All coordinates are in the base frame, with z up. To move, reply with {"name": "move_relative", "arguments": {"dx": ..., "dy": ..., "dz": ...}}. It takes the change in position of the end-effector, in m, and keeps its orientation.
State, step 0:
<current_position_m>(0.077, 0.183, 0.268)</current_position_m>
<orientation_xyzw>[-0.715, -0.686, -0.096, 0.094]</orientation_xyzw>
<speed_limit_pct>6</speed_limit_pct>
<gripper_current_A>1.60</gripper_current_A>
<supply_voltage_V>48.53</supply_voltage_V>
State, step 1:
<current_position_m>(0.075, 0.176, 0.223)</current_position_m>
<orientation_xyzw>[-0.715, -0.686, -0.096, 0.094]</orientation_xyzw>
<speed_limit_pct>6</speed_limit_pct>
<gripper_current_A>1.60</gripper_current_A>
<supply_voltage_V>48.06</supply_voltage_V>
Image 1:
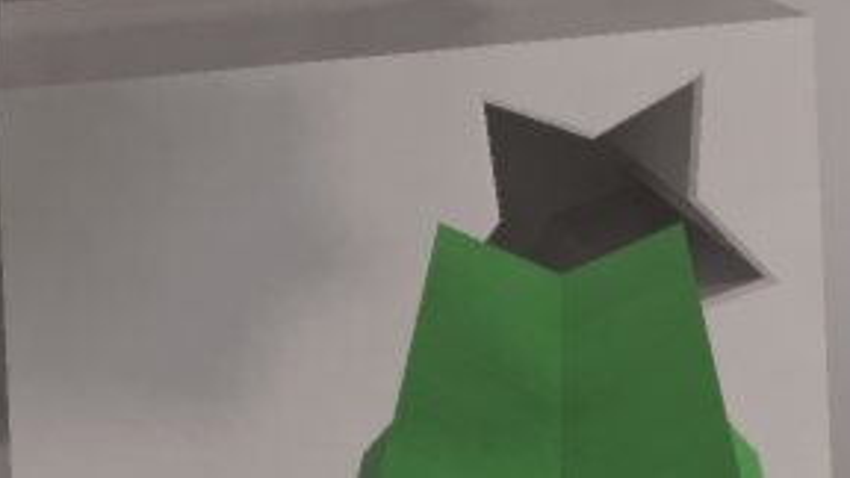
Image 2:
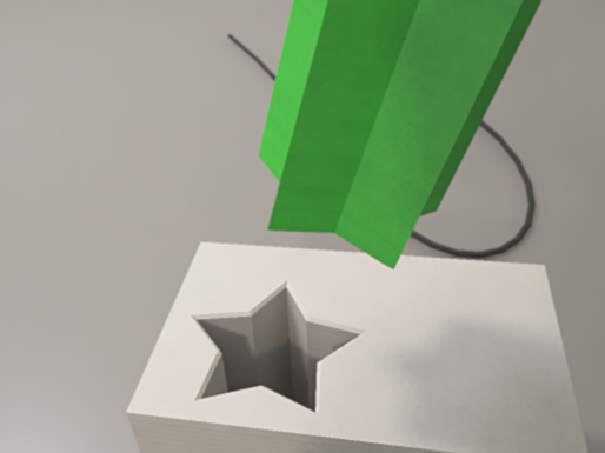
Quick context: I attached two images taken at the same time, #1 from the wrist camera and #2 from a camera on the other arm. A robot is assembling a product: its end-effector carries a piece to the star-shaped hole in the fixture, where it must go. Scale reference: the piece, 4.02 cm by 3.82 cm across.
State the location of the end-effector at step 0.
(0.077, 0.183, 0.268)
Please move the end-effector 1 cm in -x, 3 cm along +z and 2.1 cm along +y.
{"name": "move_relative", "arguments": {"dx": -0.010, "dy": 0.021, "dz": 0.030}}
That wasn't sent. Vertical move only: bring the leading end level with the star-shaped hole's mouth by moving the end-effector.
{"name": "move_relative", "arguments": {"dx": 0.000, "dy": 0.000, "dz": -0.044}}
